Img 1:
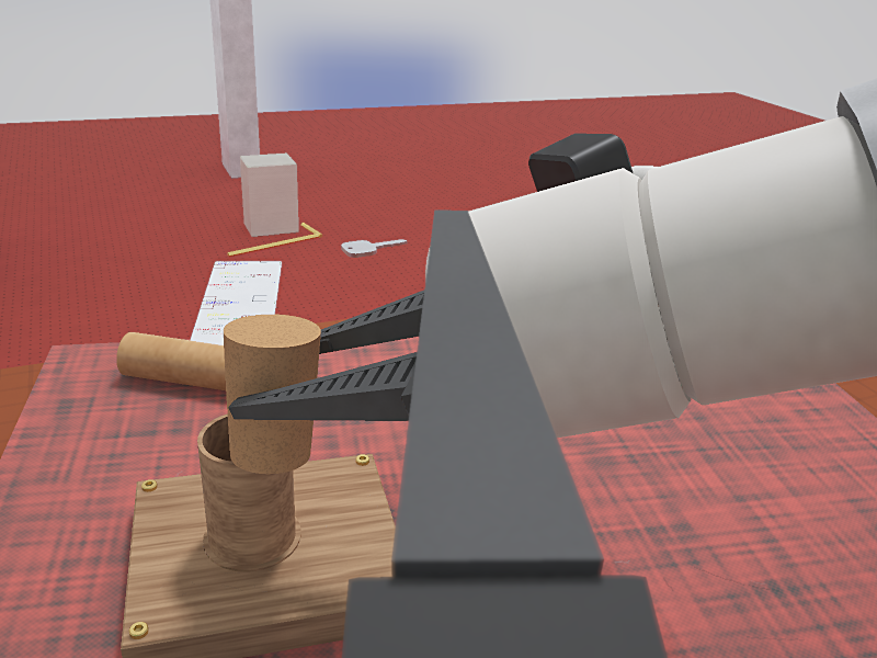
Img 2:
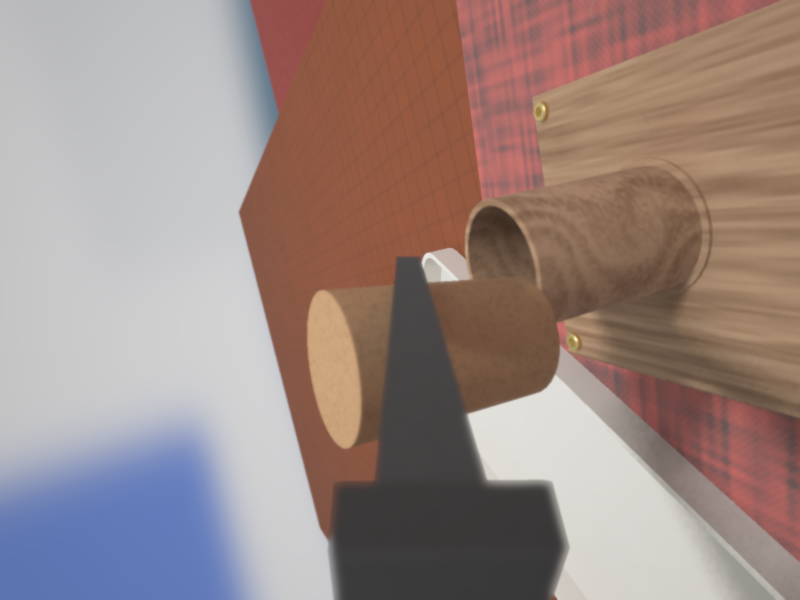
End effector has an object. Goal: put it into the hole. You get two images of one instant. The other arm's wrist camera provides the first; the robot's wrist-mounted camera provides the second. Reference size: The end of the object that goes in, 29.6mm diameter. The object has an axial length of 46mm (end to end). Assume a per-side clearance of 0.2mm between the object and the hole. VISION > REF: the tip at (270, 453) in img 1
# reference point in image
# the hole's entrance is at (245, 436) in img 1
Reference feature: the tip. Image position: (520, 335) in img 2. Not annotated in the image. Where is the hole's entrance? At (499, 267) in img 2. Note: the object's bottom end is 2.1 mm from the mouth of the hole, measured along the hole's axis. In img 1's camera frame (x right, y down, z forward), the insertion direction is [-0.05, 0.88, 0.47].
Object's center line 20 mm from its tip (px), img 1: (271, 401)
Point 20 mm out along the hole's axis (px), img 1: (241, 389)
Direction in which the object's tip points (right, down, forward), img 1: [-0.08, 0.94, 0.34]
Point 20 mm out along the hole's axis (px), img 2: (424, 287)
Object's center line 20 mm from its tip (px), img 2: (444, 348)
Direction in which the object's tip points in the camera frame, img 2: [0.90, -0.12, 0.42]
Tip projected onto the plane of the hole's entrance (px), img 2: (527, 333)
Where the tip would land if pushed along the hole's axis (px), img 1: (271, 458)
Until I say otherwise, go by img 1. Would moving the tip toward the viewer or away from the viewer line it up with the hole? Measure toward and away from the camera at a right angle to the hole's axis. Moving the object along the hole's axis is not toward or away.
Away
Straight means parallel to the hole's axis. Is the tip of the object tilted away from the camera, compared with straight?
No
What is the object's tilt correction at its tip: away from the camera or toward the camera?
The tip needs 8° away from the camera.
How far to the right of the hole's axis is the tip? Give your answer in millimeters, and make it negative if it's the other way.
8.4
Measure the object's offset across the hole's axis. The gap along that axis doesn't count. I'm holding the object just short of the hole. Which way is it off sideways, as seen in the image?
Right.
